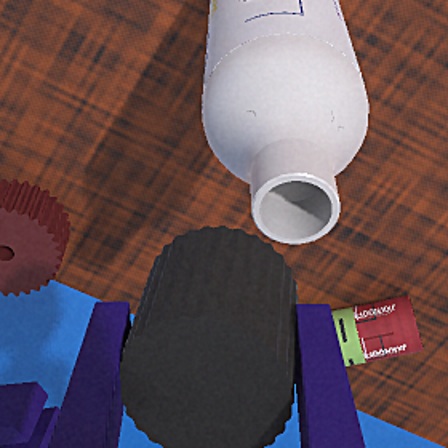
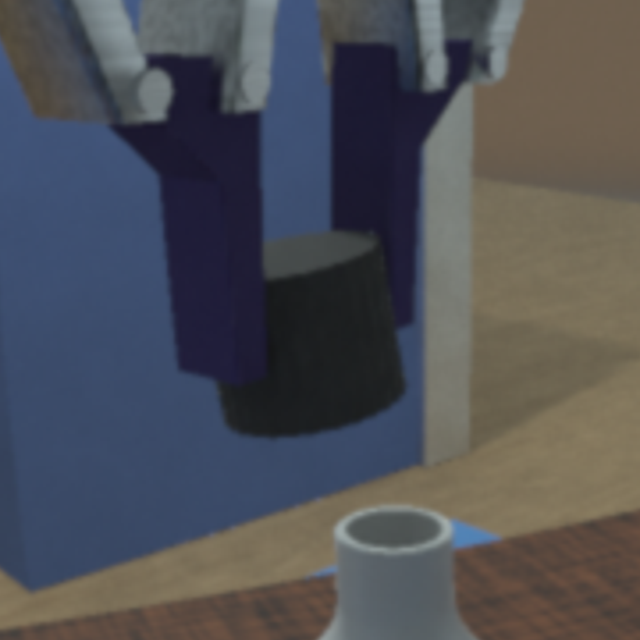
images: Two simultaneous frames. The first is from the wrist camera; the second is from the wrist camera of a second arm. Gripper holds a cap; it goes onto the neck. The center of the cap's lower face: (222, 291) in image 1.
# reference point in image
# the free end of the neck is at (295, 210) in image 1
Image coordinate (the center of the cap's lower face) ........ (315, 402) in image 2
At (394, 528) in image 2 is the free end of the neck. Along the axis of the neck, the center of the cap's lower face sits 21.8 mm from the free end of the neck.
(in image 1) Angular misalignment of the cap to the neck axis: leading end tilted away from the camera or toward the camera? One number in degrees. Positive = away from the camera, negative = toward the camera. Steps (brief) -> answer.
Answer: Leading end at (222, 291)
10 mm back along its center line: (214, 337)
If it were straight, that would be at (221, 344)
The difference has a component of 6.4 px toward the camera
At about 4.96 px/mm, that's 6.4 / 4.96 = 1.3 mm
Its back end leans asin(1.3 / 10) = 7° that way, so its leading end points away from the camera
=> 7
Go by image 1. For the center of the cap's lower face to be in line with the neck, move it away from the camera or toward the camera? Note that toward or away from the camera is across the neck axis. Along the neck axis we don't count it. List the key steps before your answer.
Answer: Image 1: leading end at (222, 291), neck at (295, 210)
Image 2: leading end at (315, 402), neck at (394, 528)
Let g be the gap along the axis, d the offset away from image 1's camera, and s the offset to the right in image 1
s ≈ -13.3 mm
In image 1 it looks 11.2 mm out along the axis: 0.65 g + 0.76 d + 0.05 s = 11.2
In image 2 it looks 16.3 mm out along the axis: 0.92 g - 0.22 d + 0.33 s = 16.3
Solving: g = 21.8 mm, d = -3.0 mm
=> away
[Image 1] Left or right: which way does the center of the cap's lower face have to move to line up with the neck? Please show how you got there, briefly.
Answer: Leading end at (222, 291), neck at (295, 210)
Gap along the axis ≈ 21.8 mm
Pushed straight on, it lands at (224, 200)
Its miss has a component of 70.4 px left
Scale that way ≈ 5.3 px/mm
Offset = 70.4 / 5.3 = 13.3 mm
=> right
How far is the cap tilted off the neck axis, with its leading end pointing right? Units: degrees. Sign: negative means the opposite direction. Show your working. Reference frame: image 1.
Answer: Leading end at (222, 291)
10 mm back along its center line: (214, 337)
If it were straight, that would be at (221, 344)
The difference has a component of 7.1 px left
At about 6.77 px/mm, that's 7.1 / 6.77 = 1.0 mm
Its back end leans asin(1.0 / 10) = 6° that way, so its leading end points right
=> 6
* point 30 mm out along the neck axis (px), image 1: (310, 346)
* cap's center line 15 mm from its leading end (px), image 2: (292, 291)
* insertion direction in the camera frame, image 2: [-0.03, 0.98, 0.19]
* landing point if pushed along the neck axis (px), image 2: (321, 556)
